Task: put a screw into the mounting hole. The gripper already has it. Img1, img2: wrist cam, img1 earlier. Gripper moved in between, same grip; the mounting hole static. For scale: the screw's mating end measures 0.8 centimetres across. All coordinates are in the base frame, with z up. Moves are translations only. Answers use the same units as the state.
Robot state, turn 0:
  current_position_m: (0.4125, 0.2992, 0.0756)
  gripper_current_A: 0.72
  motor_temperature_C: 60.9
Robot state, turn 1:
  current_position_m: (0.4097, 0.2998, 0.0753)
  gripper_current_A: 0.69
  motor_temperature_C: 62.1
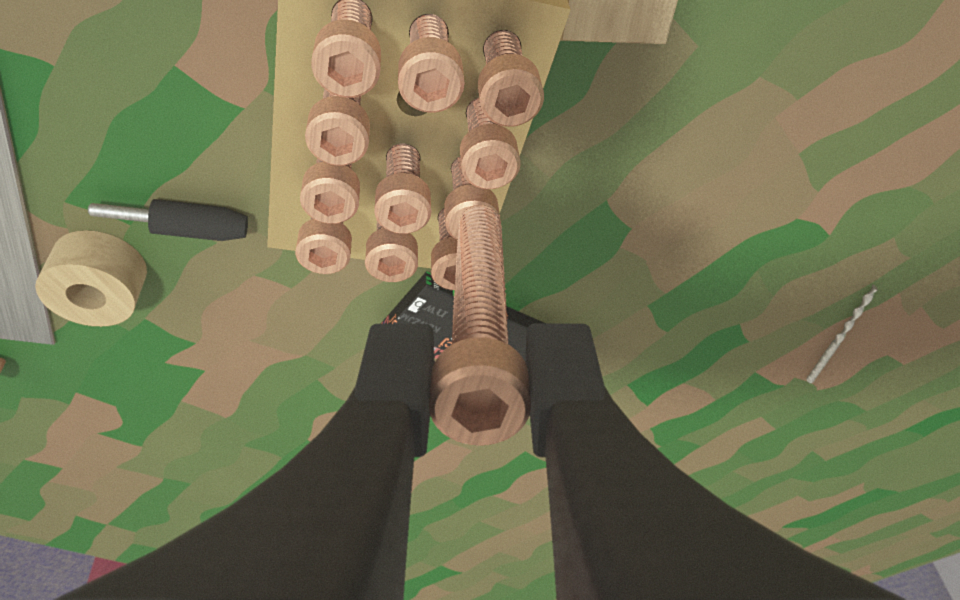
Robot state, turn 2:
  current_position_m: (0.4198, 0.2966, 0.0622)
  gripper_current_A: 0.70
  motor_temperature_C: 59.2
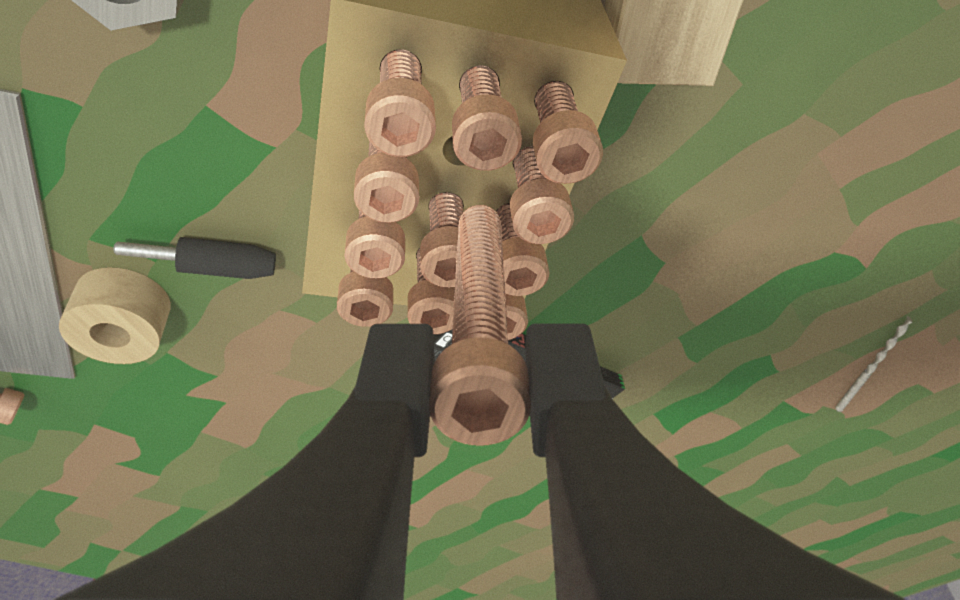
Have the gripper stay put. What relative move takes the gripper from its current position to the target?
(0.0000, 0.0000, 0.0000)
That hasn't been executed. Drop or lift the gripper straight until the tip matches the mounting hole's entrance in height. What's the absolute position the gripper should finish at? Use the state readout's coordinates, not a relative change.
(0.4198, 0.2966, 0.0351)
